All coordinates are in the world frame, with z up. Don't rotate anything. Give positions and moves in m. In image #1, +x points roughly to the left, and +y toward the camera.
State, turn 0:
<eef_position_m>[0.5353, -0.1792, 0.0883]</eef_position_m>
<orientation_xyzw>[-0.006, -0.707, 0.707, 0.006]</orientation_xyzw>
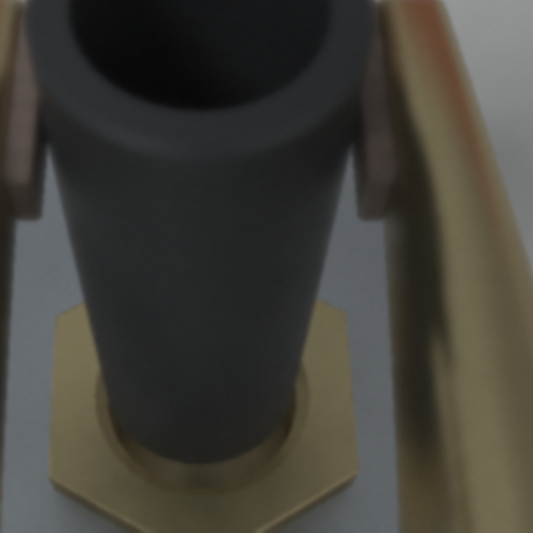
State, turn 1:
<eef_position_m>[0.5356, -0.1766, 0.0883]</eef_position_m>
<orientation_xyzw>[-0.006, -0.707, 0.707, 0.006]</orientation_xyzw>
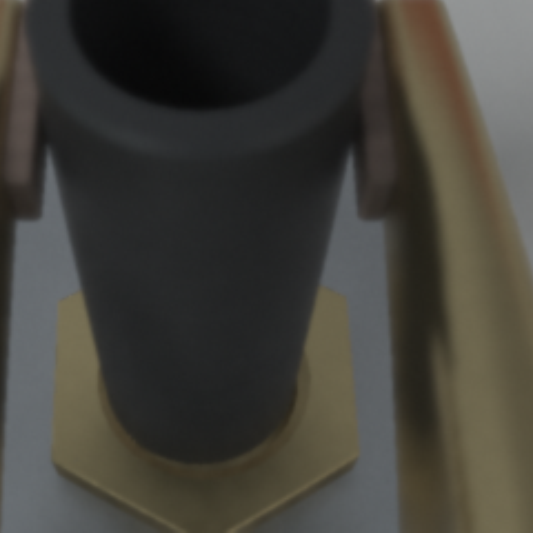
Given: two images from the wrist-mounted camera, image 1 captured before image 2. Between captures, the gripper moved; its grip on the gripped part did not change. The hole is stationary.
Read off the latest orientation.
[-0.006, -0.707, 0.707, 0.006]
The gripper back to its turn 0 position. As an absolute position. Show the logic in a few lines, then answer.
Now at [0.5356, -0.1766, 0.0883]
Move by [-0.0003, -0.0026, 0.0000]
x: 0.5356 - 0.0003 = 0.5353
y: -0.1766 - 0.0026 = -0.1792
z: 0.0883 + 0.0000 = 0.0883
Answer: [0.5353, -0.1792, 0.0883]
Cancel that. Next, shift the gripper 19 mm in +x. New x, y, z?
[0.5546, -0.1766, 0.0883]
